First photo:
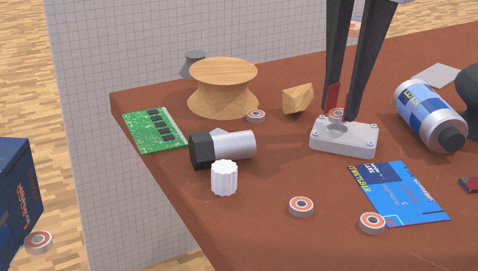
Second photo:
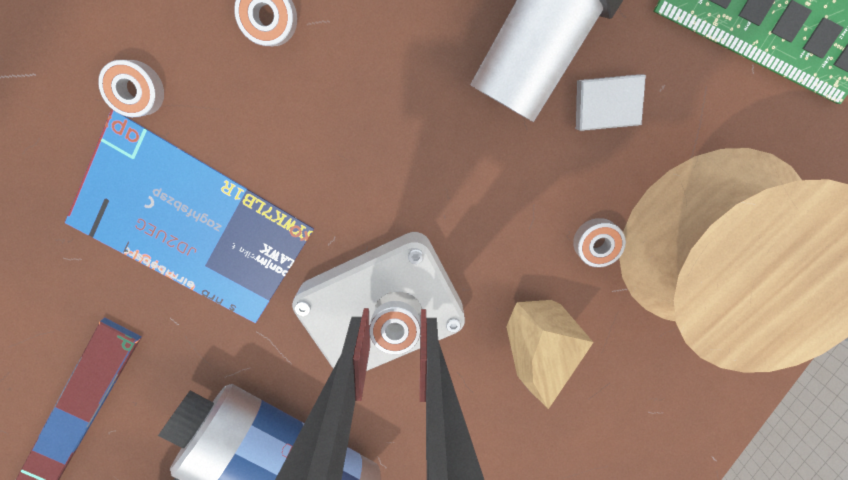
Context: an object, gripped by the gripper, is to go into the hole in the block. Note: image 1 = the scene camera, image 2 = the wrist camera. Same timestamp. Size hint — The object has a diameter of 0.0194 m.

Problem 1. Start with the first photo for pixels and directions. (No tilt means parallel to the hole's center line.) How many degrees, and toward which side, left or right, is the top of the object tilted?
4 degrees, left
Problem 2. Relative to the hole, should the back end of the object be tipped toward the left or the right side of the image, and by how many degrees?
Toward the right side, 4 degrees
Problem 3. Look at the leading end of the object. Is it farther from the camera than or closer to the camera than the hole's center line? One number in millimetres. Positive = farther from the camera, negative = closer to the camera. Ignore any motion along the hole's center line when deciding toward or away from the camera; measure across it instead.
-2.0
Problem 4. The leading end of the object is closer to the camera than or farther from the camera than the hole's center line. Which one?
closer
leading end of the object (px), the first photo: [338, 118]
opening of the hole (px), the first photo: [337, 128]
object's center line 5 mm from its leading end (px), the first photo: [338, 114]
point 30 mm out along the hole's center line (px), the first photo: [341, 100]
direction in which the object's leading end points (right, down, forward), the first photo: [0.07, 0.81, 0.58]
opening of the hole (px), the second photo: [398, 313]
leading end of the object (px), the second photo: [395, 323]
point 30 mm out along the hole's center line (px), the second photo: [394, 356]
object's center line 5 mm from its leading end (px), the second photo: [395, 329]
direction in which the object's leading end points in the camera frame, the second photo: [-0.03, -0.26, 0.97]
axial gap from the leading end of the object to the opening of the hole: 11.5 mm
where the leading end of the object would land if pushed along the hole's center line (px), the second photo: [396, 308]
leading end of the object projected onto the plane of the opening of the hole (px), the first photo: [336, 129]
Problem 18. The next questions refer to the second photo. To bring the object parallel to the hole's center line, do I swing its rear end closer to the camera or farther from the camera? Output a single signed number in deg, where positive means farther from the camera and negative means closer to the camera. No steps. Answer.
7
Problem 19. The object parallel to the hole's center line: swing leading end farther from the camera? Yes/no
no
